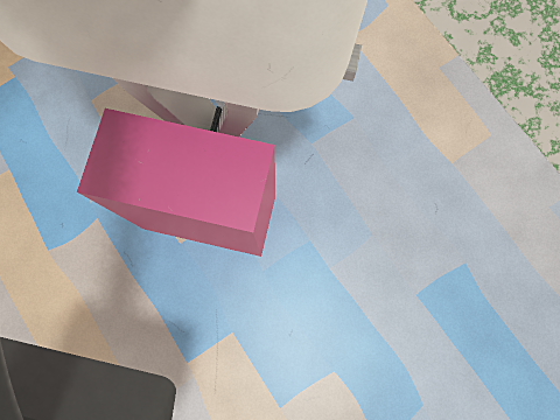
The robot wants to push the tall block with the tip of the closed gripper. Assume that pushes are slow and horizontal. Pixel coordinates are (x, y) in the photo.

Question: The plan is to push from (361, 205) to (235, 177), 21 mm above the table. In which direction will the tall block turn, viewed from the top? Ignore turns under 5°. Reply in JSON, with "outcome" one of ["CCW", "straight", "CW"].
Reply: {"outcome": "CCW"}

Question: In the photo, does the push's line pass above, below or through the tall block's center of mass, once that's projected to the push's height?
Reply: Above it

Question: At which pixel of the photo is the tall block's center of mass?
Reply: (196, 195)

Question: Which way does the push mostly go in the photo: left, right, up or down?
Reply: left
